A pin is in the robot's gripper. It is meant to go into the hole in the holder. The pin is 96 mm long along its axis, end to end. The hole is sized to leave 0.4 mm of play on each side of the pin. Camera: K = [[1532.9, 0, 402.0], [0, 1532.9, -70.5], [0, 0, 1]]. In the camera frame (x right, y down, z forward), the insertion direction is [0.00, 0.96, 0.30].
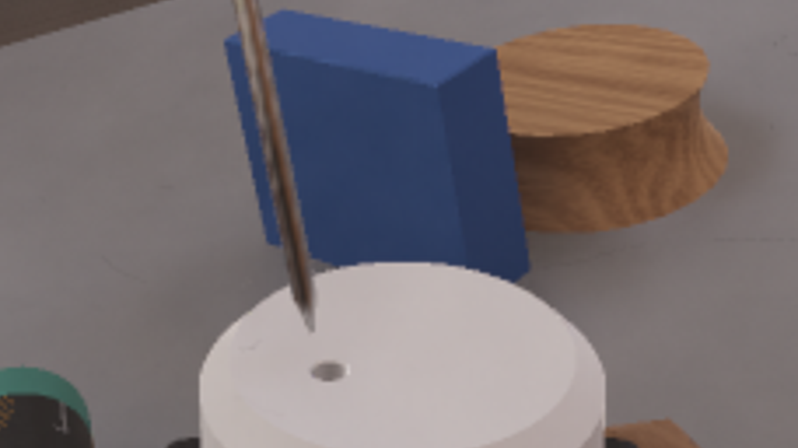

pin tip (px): [312, 332]
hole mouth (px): [329, 369]
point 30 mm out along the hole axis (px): [323, 19]
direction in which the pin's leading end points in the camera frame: [0.20, 0.98, -0.01]
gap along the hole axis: 1.4 mm
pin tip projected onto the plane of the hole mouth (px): [312, 348]

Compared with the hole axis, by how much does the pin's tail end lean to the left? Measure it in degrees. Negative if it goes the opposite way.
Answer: +10.2

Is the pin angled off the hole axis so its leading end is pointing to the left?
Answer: no

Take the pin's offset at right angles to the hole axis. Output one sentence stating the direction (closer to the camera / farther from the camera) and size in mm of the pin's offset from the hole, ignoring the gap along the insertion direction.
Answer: The pin is 3.2 mm farther from the camera.

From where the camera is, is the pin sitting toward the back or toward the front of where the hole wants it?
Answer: back

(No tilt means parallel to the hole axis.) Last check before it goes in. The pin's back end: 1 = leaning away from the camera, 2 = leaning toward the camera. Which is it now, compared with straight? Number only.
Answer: 1

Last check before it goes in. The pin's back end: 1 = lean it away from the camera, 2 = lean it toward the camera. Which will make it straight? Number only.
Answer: 2
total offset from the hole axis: 3.5 mm
